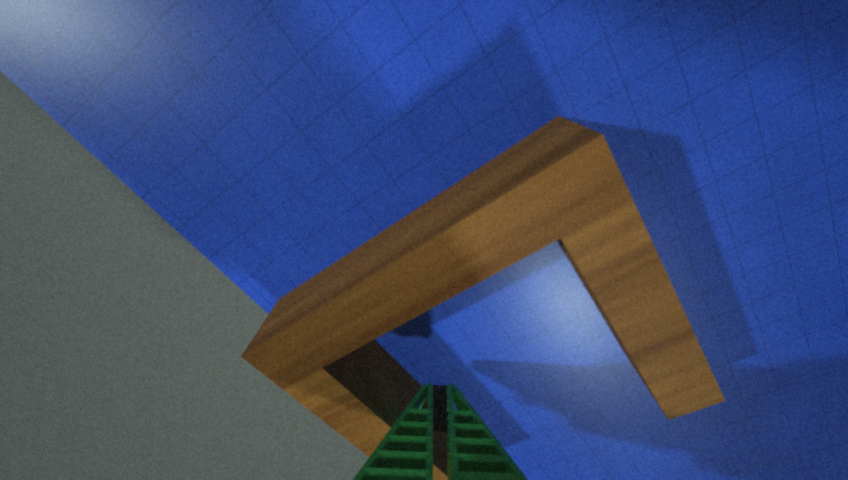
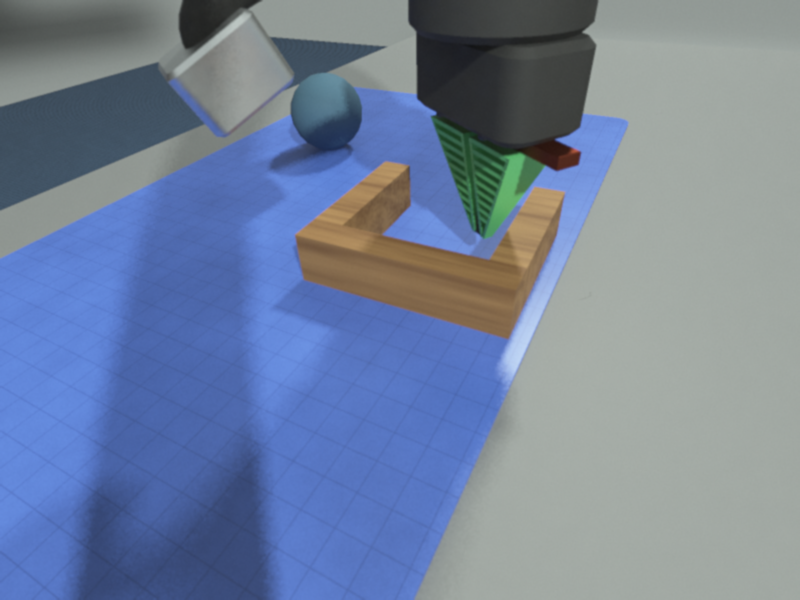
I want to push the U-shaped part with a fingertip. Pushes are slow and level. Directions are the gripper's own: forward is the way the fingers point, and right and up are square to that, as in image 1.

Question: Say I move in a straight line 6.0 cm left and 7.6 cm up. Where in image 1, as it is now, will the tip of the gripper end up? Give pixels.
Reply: [215, 178]

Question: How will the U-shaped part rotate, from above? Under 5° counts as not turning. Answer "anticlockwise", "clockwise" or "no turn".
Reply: clockwise

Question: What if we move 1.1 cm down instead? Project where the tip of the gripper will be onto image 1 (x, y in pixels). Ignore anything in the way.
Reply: [438, 409]

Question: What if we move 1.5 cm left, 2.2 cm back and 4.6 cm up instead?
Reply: [383, 332]
